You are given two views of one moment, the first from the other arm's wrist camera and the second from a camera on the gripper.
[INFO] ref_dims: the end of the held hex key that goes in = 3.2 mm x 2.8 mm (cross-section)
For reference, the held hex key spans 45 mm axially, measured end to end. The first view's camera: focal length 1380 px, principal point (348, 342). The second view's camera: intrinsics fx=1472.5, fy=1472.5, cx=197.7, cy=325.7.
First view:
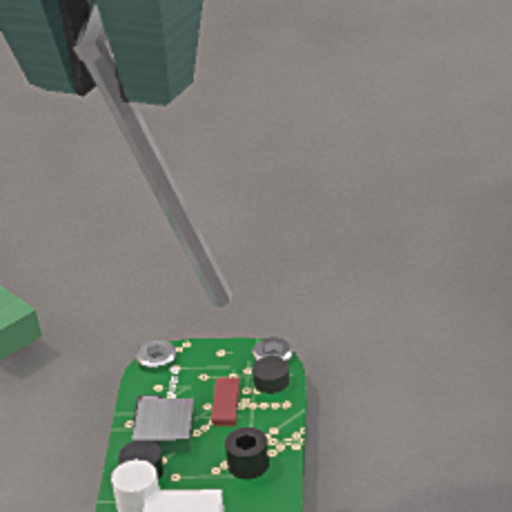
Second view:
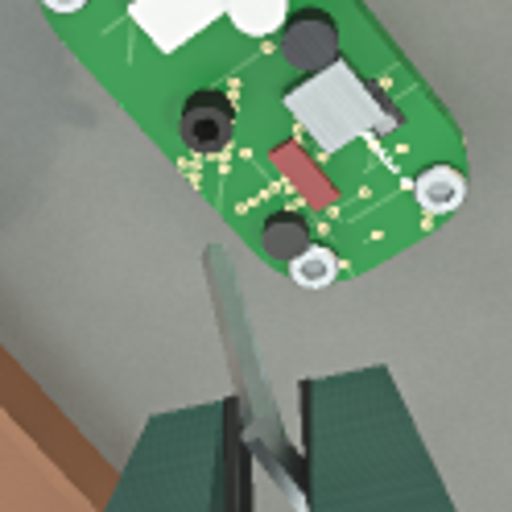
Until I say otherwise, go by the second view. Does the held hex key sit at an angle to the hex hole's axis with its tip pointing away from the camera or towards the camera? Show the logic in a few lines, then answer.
Tip at (215, 254)
30 mm back along its center line: (248, 372)
If it were straight, that would be at (191, 440)
The difference has a component of 65.8 px towards the camera
At about 8.79 px/mm, that's 65.8 / 8.79 = 7.5 mm
Its back end leans asin(7.5 / 30) = 14° that way, so its tip points away from the camera
Answer: away
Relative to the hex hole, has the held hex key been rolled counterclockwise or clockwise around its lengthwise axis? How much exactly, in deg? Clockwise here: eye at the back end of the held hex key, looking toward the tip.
Unclear from this view: probably between 27° clockwise and 3° counterclockwise. A closer look or another angle would help.
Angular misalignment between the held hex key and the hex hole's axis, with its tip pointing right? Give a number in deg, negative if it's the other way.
-8
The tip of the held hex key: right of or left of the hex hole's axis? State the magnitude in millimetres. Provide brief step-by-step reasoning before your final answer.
Tip at (215, 254), hex hole at (206, 130)
Gap along the axis ≈ 24.7 mm
Pushed straight in, it lands at (229, 140)
Its miss has a component of 24.8 px right
Scale that way ≈ 8.42 px/mm
Offset = 24.8 / 8.42 = 2.9 mm
Answer: right, 2.9 mm
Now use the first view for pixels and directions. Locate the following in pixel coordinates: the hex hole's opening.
(246, 441)
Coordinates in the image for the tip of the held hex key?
(222, 300)
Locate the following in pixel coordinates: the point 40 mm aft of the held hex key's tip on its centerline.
(102, 66)
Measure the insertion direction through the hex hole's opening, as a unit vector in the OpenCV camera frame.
[0.03, 0.77, 0.64]
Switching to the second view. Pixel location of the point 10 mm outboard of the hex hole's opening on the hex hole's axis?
(199, 173)
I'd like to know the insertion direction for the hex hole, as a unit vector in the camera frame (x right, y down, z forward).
[0.08, -0.59, 0.80]
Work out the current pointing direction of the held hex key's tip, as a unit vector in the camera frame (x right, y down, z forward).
[-0.09, -0.39, 0.92]
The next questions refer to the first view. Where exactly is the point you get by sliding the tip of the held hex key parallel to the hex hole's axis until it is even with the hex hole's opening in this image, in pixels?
(237, 429)
